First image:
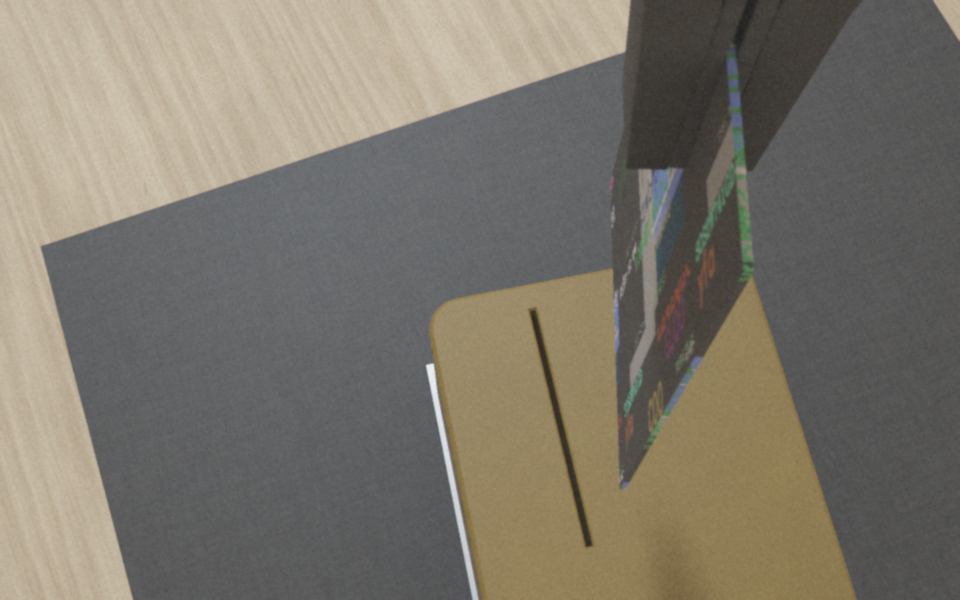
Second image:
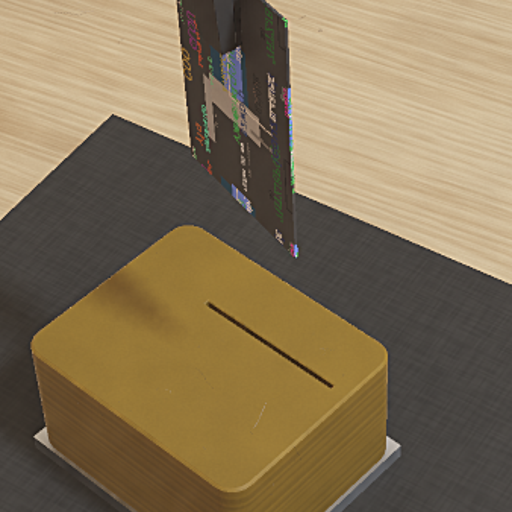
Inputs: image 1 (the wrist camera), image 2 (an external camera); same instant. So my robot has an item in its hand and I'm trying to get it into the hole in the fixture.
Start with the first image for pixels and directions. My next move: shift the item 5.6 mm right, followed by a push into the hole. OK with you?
Not yet. That move goes the wrong way. Twist the item 12.5° counterclockwise, as seen from its top. Move the item 5.6 mm left. Then push it straight in.
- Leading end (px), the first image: (617, 328)
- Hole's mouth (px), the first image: (559, 423)
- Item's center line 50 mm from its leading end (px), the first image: (666, 187)
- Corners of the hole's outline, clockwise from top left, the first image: (530, 313), (536, 311), (592, 542), (585, 543)
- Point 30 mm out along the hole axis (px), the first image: (569, 381)
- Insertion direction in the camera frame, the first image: [0.00, 0.37, 0.93]
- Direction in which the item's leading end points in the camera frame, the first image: [-0.01, 0.37, 0.93]
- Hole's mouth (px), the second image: (268, 343)
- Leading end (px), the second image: (243, 204)
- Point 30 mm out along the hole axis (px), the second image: (264, 278)
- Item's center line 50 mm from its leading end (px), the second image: (233, 74)
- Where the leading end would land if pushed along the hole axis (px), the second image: (251, 348)
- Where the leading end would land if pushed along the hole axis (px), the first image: (584, 429)
